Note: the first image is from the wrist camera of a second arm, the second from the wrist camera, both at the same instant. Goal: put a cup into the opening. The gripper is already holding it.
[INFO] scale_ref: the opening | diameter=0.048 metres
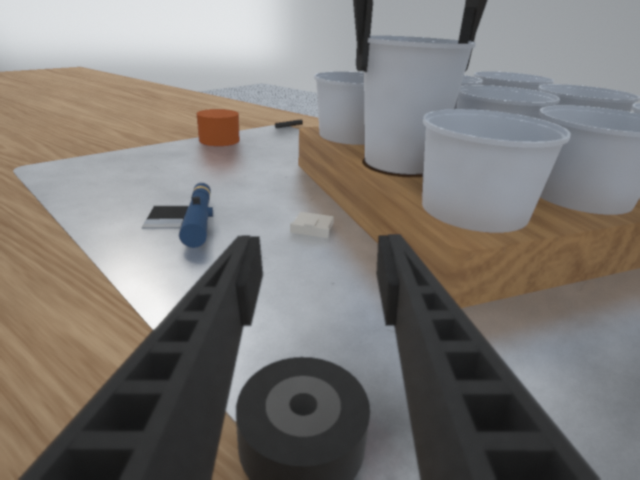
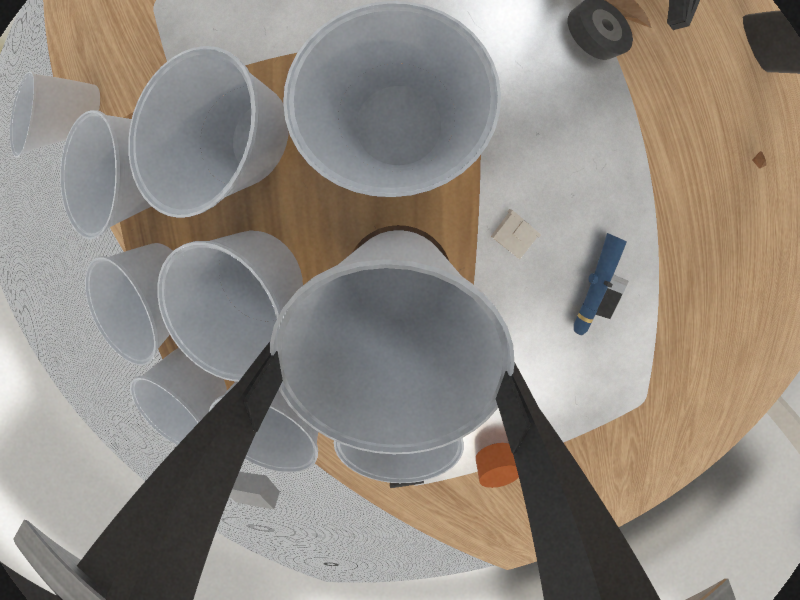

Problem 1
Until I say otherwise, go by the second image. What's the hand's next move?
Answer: It's lined up and straight, so push it straight in.
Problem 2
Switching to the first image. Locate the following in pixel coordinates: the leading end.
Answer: [400, 161]
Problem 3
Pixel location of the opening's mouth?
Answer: [400, 164]
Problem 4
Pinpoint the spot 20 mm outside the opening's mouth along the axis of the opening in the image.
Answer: [404, 132]
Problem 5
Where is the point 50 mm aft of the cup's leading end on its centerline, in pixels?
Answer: [412, 77]
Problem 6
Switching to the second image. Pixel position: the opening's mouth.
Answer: [398, 277]
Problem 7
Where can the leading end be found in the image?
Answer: [398, 278]
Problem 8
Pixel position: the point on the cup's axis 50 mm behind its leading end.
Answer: [393, 339]
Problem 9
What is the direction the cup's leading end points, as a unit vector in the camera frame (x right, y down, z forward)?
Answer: [0.03, -0.43, 0.90]
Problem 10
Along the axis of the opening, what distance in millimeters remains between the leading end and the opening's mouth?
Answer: 1.6 mm
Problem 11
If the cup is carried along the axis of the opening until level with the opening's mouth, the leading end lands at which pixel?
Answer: [398, 277]
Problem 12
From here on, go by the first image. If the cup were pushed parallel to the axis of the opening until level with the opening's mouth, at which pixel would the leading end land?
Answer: [400, 164]
